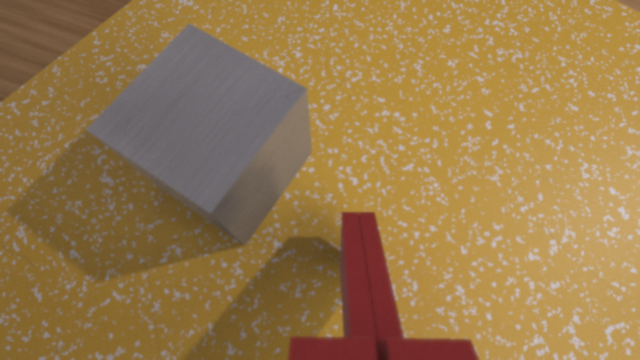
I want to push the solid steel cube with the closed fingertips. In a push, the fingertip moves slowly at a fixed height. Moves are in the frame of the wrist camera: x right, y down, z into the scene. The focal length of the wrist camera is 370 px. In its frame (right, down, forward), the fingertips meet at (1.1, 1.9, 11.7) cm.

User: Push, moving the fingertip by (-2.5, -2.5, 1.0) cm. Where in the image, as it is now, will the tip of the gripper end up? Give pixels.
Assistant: (279, 160)

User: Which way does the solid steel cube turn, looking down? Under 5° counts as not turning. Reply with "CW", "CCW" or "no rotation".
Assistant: CCW

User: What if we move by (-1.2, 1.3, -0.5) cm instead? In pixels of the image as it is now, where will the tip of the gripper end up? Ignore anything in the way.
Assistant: (319, 285)

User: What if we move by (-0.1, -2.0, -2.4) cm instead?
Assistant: (363, 176)

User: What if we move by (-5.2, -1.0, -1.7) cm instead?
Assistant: (169, 211)

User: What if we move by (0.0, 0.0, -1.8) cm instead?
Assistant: (363, 249)

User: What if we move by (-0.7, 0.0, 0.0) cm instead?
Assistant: (334, 238)

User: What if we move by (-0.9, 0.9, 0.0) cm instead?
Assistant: (329, 267)
